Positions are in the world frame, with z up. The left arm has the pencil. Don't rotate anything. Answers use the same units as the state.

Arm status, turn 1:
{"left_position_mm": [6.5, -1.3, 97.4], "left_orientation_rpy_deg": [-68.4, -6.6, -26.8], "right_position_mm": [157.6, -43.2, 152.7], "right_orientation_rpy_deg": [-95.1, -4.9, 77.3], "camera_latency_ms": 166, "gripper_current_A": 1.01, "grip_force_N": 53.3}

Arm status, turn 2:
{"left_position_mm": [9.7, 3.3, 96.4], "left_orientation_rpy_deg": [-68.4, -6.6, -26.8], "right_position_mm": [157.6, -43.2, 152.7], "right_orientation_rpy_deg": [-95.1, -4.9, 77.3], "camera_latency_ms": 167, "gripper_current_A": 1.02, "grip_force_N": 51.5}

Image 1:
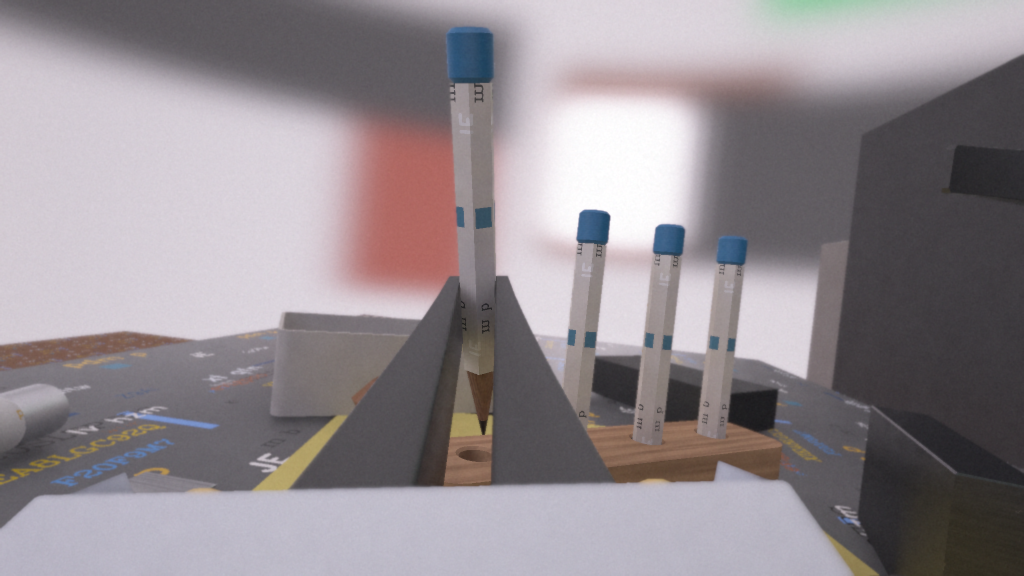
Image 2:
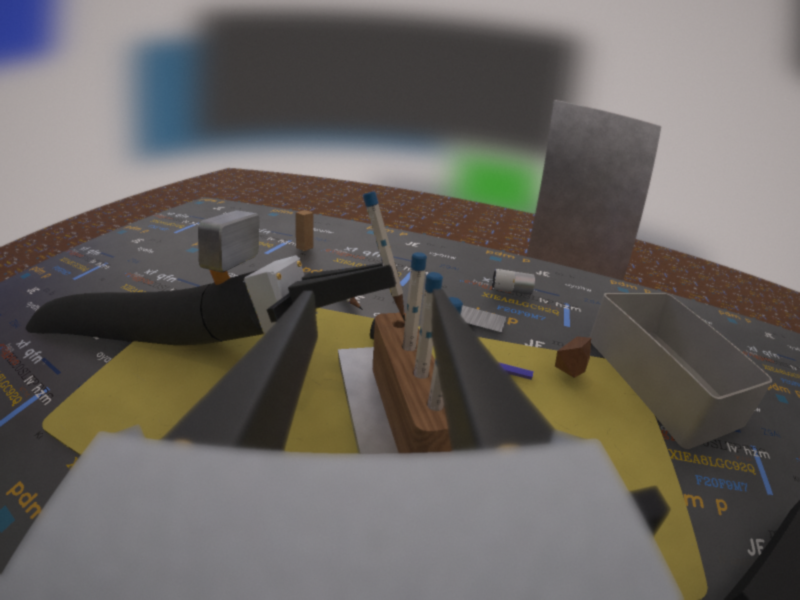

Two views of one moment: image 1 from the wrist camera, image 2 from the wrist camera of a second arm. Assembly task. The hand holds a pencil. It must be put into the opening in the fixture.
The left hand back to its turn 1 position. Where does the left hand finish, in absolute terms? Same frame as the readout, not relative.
[6.5, -1.3, 97.4]
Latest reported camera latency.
167 ms
